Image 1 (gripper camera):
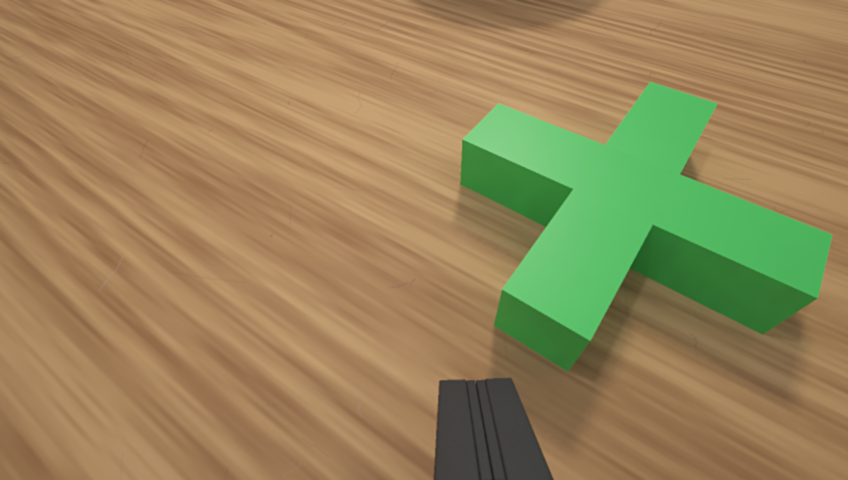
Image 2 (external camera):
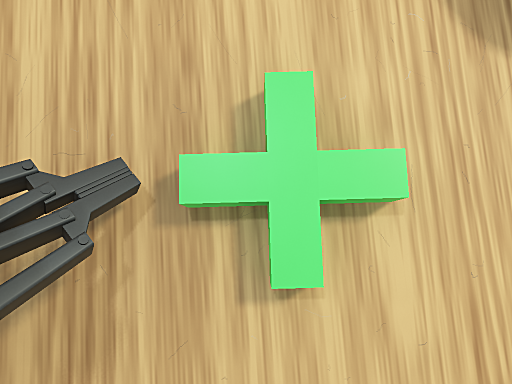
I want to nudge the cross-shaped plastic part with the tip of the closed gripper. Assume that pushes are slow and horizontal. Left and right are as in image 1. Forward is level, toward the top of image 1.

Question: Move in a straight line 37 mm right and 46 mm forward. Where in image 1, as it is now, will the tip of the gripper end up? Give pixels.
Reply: [580, 251]

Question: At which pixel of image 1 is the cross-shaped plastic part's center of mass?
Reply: [615, 205]

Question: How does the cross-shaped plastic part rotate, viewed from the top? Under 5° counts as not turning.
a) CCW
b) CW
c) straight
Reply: c

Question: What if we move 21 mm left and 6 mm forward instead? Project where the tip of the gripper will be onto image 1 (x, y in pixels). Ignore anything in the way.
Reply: [394, 374]
